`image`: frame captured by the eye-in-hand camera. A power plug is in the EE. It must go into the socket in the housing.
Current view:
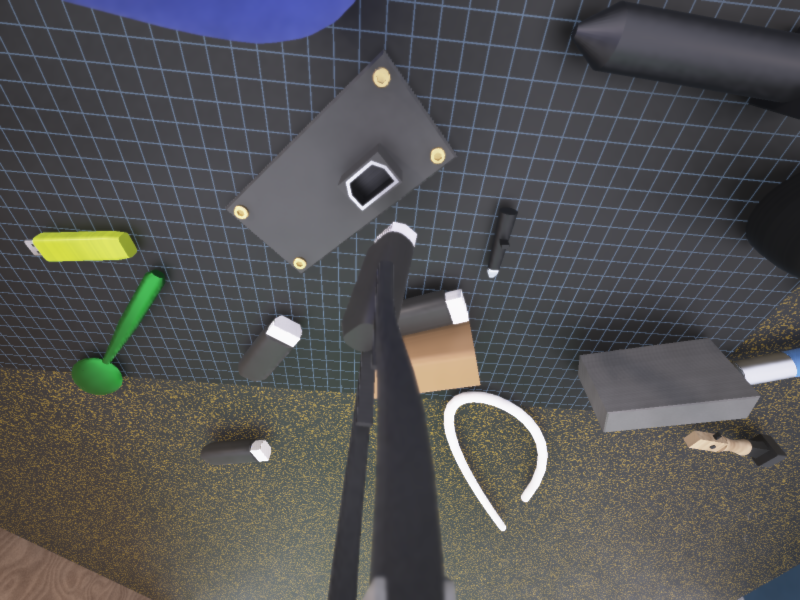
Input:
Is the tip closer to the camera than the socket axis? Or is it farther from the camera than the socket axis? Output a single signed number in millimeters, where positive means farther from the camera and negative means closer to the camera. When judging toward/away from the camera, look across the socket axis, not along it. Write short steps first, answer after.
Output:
Tip at (394, 237), socket at (369, 184)
Gap along the axis ≈ 7.7 mm
Pushed straight in, it lands at (394, 228)
Its miss has a component of 39.3 px farther from the camera
Scale that way ≈ 2.43 px/mm
Offset = 39.3 / 2.43 = 16.2 mm
=> 16.2
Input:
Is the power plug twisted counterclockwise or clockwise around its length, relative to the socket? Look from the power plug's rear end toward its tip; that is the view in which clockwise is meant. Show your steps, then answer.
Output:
Across its tip, its midline runs from (384, 229) to (403, 245)
Matched to the socket, that would run from (386, 228) to (401, 246)
So it's rolled about 9° counterclockwise
=> counterclockwise
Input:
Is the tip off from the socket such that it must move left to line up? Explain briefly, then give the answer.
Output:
Tip at (394, 237), socket at (369, 184)
Gap along the axis ≈ 7.7 mm
Pushed straight in, it lands at (394, 228)
Its miss has a component of 31.0 px right
Scale that way ≈ 2.61 px/mm
Offset = 31.0 / 2.61 = 11.9 mm
=> yes
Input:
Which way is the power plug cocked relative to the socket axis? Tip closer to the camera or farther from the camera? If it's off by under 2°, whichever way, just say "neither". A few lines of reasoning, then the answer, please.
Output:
If it were straight, the power plug would be seen about 30° from end-on
It's seen about 37° from end-on
Its rear end leans 37 - 30 = 7° farther from the camera, so its tip points closer to the camera
=> closer
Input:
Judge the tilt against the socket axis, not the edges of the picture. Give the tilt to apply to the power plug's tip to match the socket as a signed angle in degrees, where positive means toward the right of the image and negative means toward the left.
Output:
-7°
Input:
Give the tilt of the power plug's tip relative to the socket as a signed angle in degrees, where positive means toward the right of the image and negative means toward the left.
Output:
+7°
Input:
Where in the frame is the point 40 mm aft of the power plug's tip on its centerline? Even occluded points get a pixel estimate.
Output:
(371, 313)
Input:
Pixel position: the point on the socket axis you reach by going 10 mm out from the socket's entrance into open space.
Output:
(366, 195)
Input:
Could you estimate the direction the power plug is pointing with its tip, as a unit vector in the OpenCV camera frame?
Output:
[0.16, -0.70, 0.70]
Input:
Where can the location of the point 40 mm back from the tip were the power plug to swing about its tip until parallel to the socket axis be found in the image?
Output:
(389, 304)
